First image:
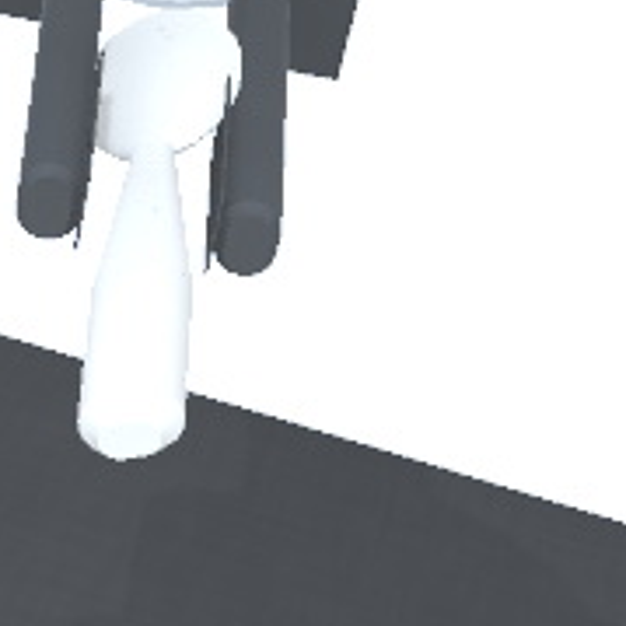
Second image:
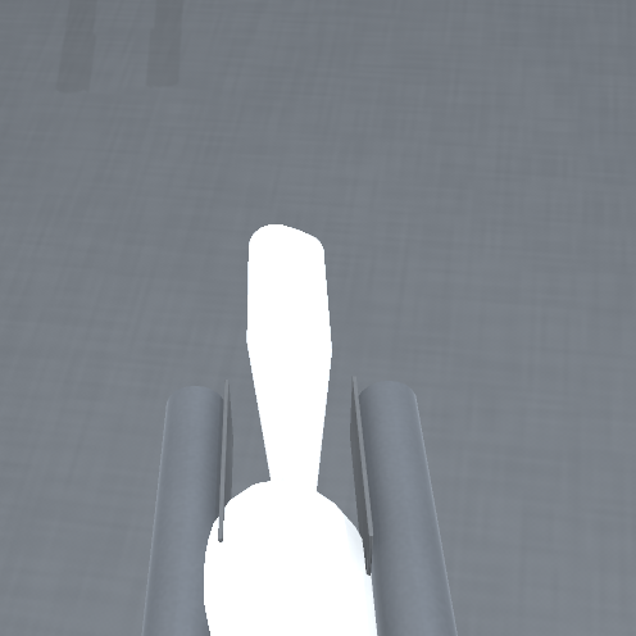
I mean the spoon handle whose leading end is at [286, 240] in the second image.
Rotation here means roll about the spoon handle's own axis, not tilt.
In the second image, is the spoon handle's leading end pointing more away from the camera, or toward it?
Away

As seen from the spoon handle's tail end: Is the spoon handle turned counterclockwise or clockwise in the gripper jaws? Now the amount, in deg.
Clockwise, 22°

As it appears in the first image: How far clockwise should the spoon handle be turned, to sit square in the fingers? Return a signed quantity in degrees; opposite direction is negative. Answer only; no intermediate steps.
22
